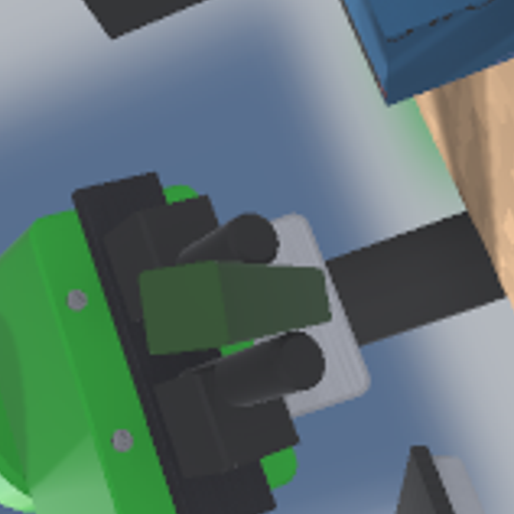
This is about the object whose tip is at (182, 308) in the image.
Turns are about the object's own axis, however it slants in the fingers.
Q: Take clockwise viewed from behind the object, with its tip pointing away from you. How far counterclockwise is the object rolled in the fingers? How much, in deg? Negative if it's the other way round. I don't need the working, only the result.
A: 12
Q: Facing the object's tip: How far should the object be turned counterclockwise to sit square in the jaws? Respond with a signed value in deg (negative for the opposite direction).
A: 12
